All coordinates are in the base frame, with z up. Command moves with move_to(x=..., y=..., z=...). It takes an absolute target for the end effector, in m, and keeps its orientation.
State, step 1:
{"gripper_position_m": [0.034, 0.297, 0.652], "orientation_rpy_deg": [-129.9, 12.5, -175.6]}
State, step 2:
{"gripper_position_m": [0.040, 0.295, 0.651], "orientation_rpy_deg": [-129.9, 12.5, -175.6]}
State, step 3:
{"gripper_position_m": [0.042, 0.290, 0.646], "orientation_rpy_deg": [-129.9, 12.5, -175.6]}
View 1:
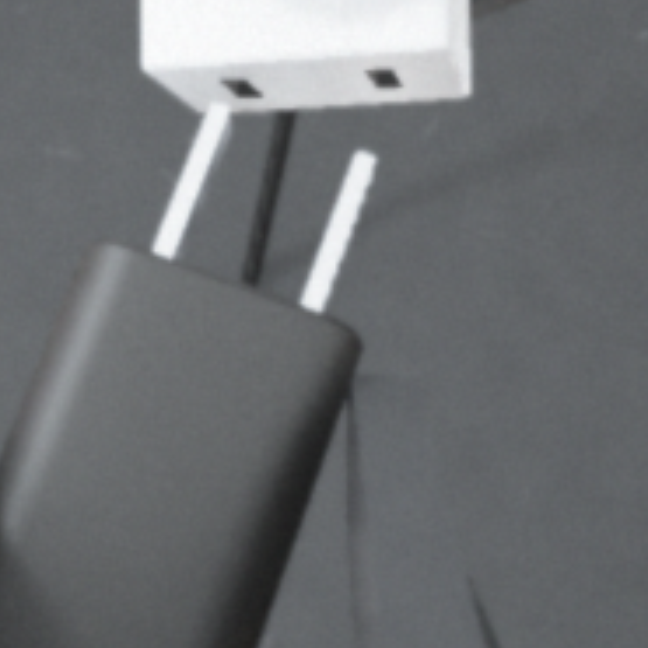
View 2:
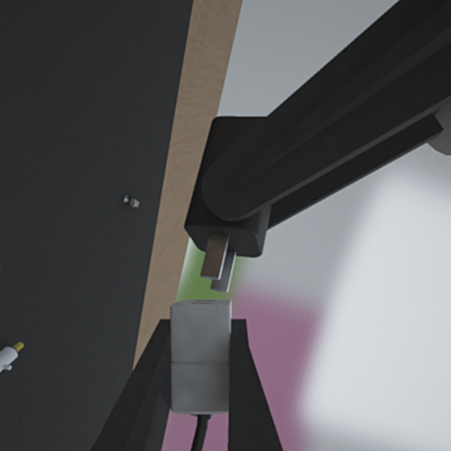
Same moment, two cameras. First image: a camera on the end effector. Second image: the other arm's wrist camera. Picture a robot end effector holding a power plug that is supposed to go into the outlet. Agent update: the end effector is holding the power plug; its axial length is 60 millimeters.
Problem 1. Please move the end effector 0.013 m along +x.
move_to(x=0.055, y=0.290, z=0.646)
